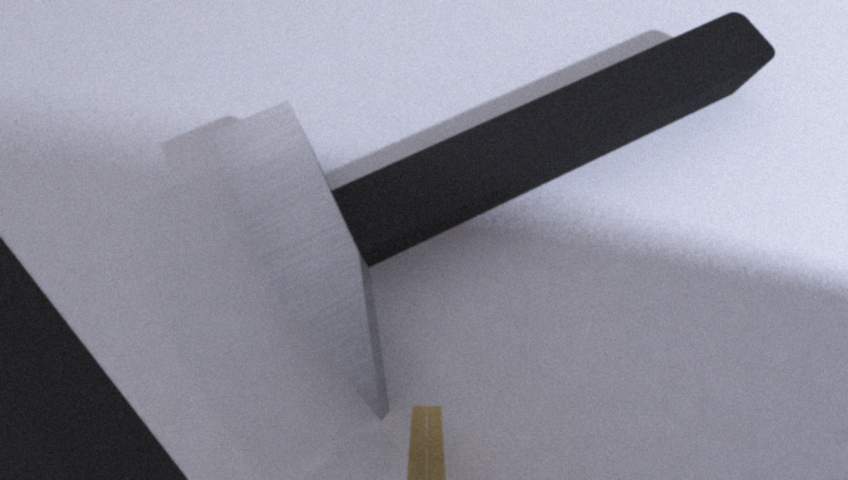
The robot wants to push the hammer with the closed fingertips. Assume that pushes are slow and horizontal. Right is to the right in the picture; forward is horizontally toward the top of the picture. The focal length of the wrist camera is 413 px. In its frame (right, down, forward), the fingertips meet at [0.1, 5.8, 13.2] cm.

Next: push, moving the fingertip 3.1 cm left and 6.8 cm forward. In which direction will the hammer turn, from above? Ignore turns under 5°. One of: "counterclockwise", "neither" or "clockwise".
neither

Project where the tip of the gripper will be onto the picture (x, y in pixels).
[342, 220]

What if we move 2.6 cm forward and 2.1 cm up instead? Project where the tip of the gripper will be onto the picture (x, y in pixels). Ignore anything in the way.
[426, 334]

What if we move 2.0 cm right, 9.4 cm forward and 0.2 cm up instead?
[479, 153]

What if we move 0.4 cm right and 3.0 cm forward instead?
[438, 325]

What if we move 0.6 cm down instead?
[426, 419]

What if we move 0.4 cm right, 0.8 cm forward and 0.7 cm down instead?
[439, 392]
